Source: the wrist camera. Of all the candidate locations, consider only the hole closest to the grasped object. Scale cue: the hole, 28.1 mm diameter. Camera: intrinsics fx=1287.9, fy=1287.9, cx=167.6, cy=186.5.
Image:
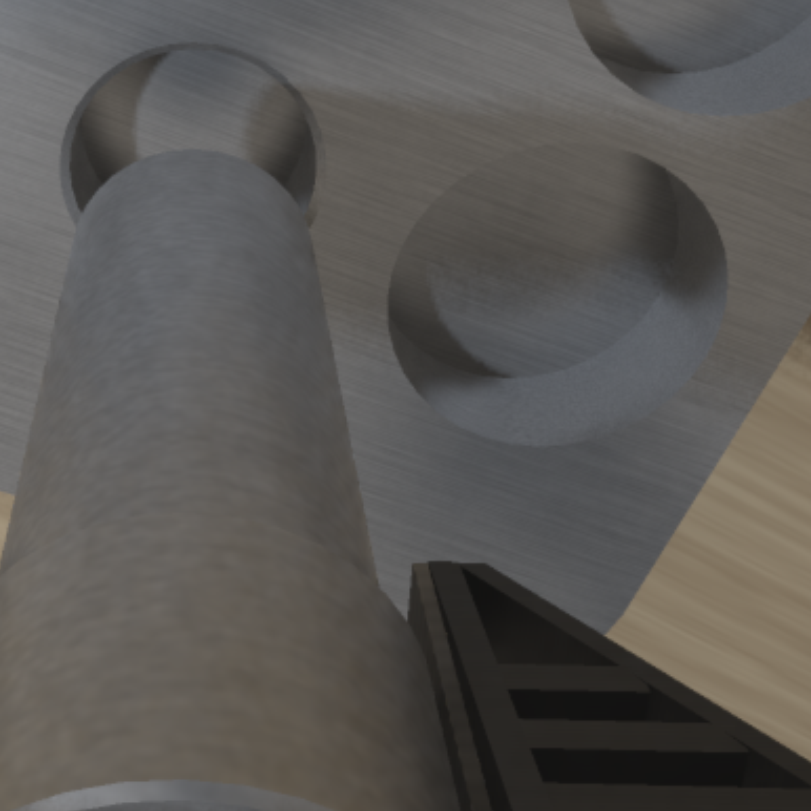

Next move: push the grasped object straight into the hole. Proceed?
Yes. It's lined up and straight, so slide it straight in.
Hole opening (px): [192, 172]
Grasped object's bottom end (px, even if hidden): [192, 254]
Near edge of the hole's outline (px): [194, 52]
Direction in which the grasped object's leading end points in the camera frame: [0.02, -0.37, 0.93]
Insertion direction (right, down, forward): [0.02, -0.36, 0.93]
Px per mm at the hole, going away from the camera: 8.3
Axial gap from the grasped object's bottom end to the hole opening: 22.2 mm
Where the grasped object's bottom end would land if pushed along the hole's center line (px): [193, 172]
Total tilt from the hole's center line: 0.4°
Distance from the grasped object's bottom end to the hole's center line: 0.1 mm
